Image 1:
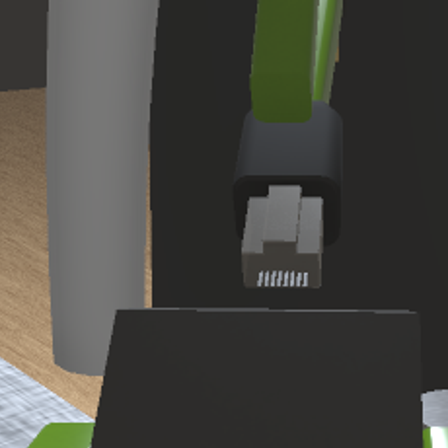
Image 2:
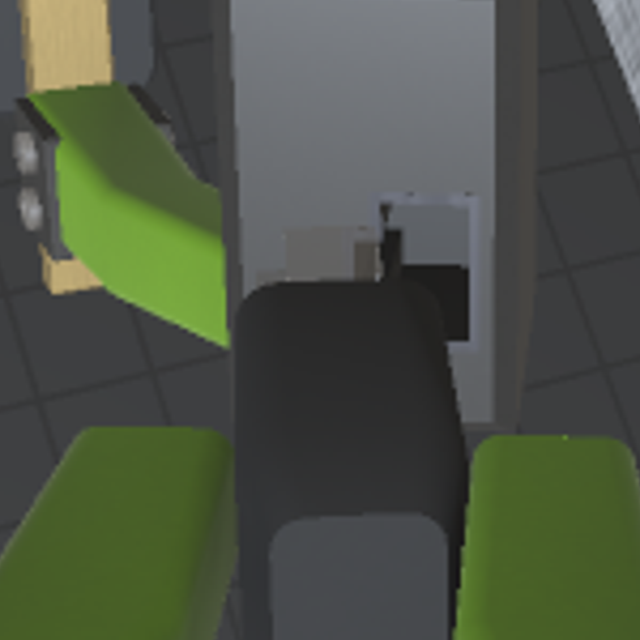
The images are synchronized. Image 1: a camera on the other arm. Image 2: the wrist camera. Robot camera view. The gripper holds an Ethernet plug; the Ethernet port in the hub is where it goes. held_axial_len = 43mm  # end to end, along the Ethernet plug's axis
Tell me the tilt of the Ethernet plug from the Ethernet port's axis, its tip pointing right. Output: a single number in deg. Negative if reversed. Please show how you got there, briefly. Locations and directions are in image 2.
Tip at (332, 297)
30 mm back along its center line: (350, 500)
If it were straight, that would be at (265, 501)
The difference has a component of 81.0 px right
At about 16.1 px/mm, that's 81.0 / 16.1 = 5.0 mm
Its rear end leans asin(5.0 / 30) = 10° that way, so its tip points left
=> -10
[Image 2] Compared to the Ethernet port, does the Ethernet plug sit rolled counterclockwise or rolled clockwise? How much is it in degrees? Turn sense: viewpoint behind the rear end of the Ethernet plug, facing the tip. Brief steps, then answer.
Across its tip, its midline runs from (271, 299) to (391, 295)
Matched to the Ethernet port, that would run from (271, 299) to (391, 295)
So it's rolled about 0°
=> 0°
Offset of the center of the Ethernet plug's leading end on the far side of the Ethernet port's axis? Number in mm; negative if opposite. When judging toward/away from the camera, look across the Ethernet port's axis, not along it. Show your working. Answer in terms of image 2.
Image 2: tip at (332, 297), Ethernet port at (425, 273)
Image 1: tip at (280, 271), Ethernet port at (310, 374)
Let g be the gap along the axis, d the offset away from image 2's camera, and s the offset to the right in image 2
s ≈ -6.4 mm
In image 2 it looks 3.4 mm out along the axis: 0.43 g + 0.9 d + 0.04 s = 3.4
In image 1 it looks 15.4 mm out along the axis: 0.81 g + 0.19 d - 0.56 s = 15.4
Solving: g = 15.4 mm, d = -3.3 mm
=> -3.3
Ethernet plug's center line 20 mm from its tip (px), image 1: (288, 196)
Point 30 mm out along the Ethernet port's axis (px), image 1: (317, 226)
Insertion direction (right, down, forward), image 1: [-0.02, 0.81, -0.58]
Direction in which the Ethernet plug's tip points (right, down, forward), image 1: [-0.01, 0.70, -0.72]
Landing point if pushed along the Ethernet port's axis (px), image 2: (358, 215)
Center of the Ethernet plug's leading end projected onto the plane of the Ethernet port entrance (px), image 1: (274, 352)
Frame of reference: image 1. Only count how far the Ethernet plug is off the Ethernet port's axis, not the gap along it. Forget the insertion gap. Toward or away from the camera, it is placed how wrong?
Too much toward the camera
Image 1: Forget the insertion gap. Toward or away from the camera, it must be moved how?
Away from the camera
